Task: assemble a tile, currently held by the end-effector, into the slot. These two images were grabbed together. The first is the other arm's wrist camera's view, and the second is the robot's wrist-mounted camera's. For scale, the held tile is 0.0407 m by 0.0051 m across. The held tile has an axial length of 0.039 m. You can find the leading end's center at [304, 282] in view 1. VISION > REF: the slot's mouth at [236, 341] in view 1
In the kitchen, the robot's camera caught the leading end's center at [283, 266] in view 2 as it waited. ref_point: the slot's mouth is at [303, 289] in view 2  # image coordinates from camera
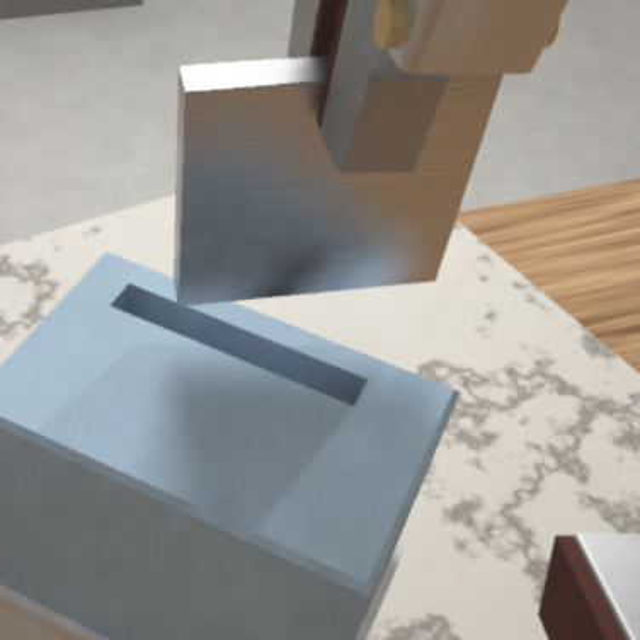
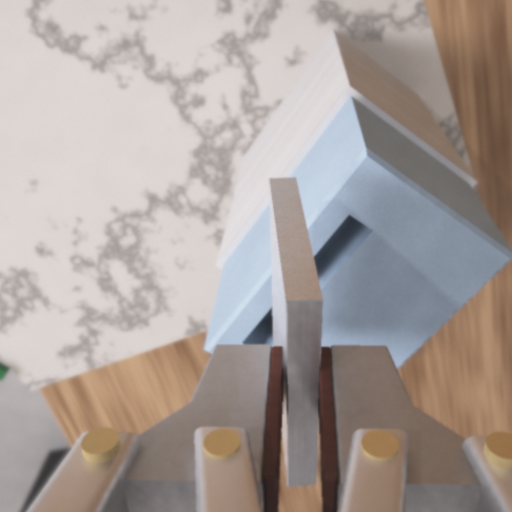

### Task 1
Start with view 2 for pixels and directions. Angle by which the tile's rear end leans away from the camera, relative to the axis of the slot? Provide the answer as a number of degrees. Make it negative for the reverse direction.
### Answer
4
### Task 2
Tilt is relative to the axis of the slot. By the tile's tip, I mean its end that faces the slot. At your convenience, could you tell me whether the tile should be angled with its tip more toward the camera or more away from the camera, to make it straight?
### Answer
Away
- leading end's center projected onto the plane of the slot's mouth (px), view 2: [284, 248]
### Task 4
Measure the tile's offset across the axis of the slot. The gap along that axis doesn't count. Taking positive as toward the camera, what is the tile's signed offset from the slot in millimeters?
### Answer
+10.7 mm
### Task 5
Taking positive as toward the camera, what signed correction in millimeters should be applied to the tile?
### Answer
-10.7 mm
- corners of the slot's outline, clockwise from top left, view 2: [349, 214], [372, 230], [264, 355], [241, 342]
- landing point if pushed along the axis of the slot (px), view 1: [296, 320]
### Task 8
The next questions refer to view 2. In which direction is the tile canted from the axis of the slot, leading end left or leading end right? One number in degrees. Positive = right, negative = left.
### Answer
-6
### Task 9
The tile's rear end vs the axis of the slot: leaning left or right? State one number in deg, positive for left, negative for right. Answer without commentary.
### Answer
-6
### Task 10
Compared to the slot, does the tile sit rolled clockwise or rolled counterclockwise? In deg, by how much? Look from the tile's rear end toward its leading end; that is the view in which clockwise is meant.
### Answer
counterclockwise, 36°
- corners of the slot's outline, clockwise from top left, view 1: [129, 283], [368, 379], [353, 406], [109, 305]
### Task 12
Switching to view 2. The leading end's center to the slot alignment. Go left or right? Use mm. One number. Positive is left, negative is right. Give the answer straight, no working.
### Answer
-4.5
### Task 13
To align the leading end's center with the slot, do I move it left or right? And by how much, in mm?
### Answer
right, 4.5 mm
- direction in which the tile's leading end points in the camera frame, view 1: [-0.02, 0.58, 0.81]
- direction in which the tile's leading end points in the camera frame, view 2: [-0.08, -0.56, 0.82]
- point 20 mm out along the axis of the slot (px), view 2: [303, 342]
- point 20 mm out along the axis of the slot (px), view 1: [253, 240]
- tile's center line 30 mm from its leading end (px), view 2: [297, 364]
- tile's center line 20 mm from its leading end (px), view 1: [322, 184]
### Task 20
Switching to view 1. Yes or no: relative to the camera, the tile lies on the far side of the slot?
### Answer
Yes
